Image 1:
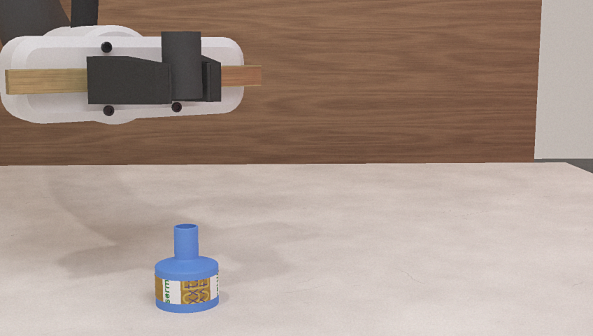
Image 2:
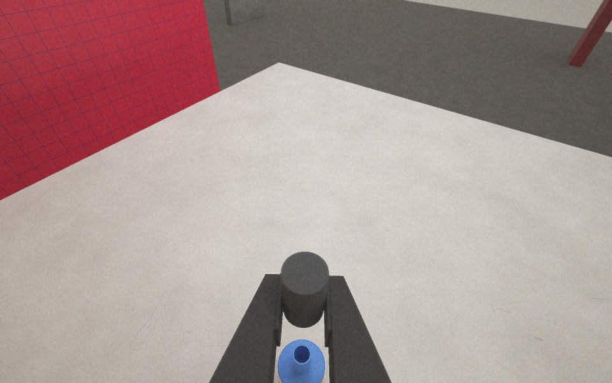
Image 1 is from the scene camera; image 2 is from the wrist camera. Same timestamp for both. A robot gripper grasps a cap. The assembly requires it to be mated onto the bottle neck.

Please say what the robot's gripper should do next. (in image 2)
It's lined up and straight, so guide it straight on.
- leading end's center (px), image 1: (182, 97)
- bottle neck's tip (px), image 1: (185, 226)
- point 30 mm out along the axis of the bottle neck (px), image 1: (184, 157)
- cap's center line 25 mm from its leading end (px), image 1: (181, 37)
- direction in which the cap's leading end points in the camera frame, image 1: [0.01, 0.99, 0.16]
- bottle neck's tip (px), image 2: (301, 354)
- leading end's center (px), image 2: (303, 307)
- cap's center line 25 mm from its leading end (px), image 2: (304, 275)
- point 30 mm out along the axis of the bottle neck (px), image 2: (302, 332)
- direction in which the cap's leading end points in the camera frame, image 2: [-0.03, 0.71, 0.70]
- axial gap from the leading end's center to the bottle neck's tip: 55.6 mm
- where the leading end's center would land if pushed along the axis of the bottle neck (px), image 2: (302, 354)
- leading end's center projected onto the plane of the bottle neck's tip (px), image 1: (185, 226)
